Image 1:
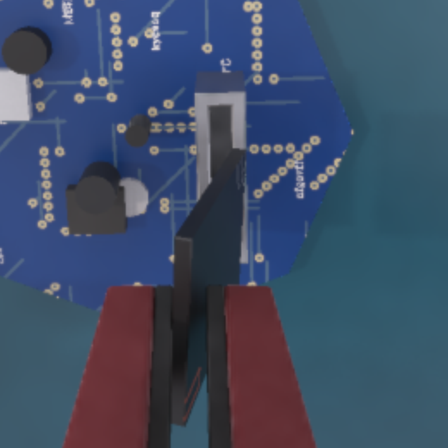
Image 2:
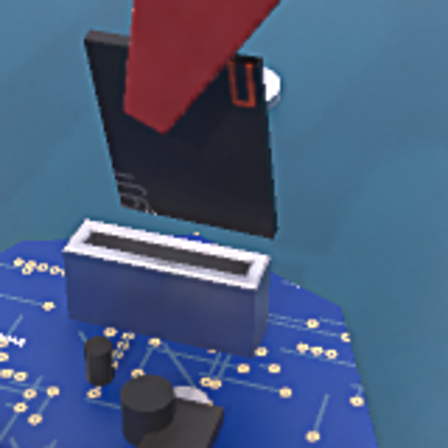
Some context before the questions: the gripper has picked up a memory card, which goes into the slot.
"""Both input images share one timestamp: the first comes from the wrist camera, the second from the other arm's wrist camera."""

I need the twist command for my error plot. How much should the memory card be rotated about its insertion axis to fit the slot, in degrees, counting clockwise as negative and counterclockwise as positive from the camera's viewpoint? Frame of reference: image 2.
3°
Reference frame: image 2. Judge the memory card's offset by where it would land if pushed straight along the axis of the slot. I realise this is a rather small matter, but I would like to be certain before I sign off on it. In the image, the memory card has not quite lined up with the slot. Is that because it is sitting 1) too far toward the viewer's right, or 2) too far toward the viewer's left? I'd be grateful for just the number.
1
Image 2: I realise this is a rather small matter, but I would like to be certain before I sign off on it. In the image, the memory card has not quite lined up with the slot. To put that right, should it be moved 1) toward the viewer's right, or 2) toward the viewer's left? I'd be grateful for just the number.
2
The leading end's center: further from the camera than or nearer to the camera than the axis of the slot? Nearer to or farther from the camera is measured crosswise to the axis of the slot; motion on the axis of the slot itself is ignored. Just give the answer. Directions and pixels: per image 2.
further
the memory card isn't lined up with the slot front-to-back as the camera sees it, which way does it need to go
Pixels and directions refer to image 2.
forward, toward the camera
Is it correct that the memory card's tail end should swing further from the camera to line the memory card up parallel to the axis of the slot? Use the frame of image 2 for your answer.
yes
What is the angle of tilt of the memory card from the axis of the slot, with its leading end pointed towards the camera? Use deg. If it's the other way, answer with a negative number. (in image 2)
-11
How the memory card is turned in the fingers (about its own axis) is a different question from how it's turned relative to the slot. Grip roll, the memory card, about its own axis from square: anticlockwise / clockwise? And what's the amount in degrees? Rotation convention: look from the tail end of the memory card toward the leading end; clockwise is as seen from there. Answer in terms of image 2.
clockwise, 2 degrees
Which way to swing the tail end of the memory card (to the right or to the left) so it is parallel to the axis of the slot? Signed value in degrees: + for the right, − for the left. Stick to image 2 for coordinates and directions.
+7
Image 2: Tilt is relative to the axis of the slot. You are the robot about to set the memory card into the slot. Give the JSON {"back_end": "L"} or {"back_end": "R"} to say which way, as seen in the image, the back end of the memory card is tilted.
{"back_end": "L"}
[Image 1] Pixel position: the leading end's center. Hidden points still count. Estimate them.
(236, 220)
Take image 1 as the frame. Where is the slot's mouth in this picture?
(221, 181)
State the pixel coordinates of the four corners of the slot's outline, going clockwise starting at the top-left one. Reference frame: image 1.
(208, 107), (231, 106), (234, 252), (212, 252)
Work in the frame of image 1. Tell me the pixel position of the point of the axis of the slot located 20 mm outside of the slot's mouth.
(222, 241)
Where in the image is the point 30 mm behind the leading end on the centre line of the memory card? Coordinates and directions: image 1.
(184, 325)
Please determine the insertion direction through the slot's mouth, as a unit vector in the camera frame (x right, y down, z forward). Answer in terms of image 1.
[0.04, -0.23, 0.97]
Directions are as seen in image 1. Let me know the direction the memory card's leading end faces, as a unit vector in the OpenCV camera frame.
[0.27, -0.19, 0.95]
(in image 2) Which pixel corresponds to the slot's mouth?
(166, 251)
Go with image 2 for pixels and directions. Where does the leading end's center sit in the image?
(198, 219)
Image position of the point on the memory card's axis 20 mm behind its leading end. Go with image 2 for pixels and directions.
(182, 117)
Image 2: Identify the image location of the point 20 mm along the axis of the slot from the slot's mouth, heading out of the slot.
(164, 136)
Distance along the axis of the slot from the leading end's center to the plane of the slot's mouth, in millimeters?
5 mm
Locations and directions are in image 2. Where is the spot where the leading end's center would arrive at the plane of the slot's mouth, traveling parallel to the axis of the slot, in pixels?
(198, 248)
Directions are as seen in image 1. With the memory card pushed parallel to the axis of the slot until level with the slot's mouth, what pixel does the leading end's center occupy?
(235, 205)
